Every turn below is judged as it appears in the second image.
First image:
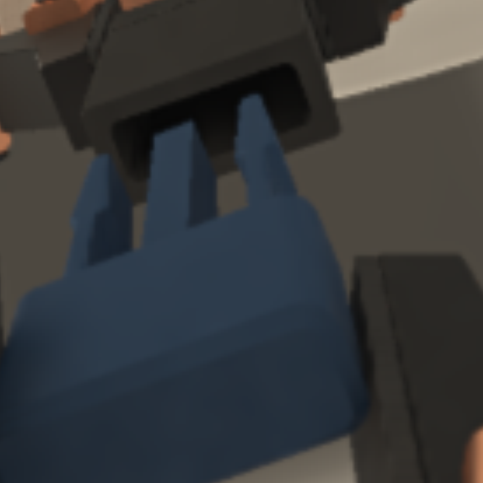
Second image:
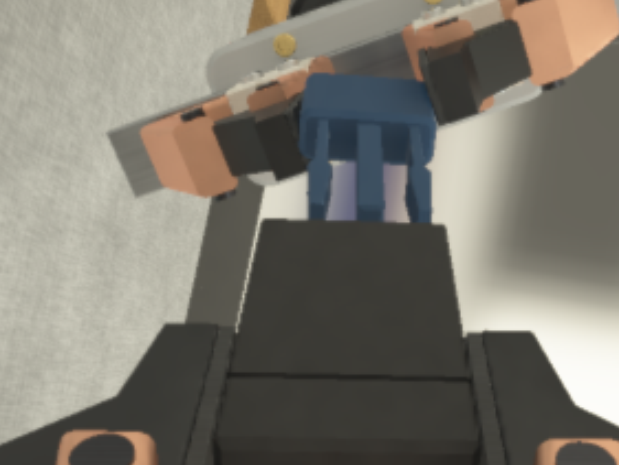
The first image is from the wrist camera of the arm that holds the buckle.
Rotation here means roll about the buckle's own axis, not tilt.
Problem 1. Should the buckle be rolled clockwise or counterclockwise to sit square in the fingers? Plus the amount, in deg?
23.7° counterclockwise
